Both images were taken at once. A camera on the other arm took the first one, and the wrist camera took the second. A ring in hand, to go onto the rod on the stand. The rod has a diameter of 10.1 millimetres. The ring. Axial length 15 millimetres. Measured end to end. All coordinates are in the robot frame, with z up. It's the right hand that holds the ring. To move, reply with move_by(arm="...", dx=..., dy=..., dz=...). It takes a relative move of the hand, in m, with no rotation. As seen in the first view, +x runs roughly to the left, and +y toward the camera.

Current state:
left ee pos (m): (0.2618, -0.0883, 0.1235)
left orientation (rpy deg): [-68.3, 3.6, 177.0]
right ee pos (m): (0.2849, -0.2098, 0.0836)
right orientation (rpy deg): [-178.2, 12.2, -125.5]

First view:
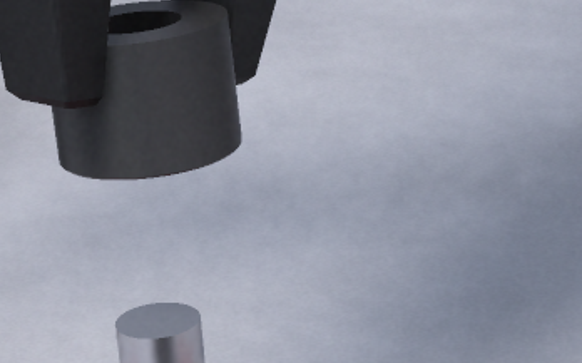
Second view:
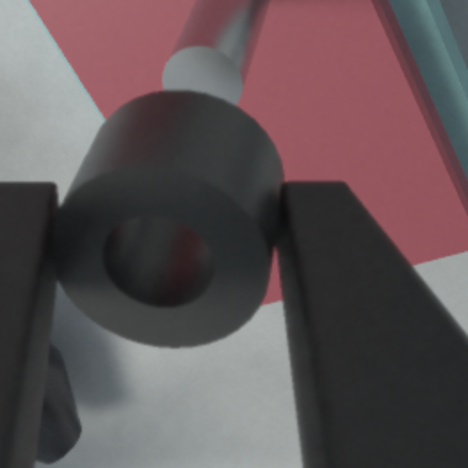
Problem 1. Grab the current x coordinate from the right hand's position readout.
0.2849
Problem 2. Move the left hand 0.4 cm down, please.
move_by(arm="left", dx=0.0000, dy=0.0000, dz=-0.0040)
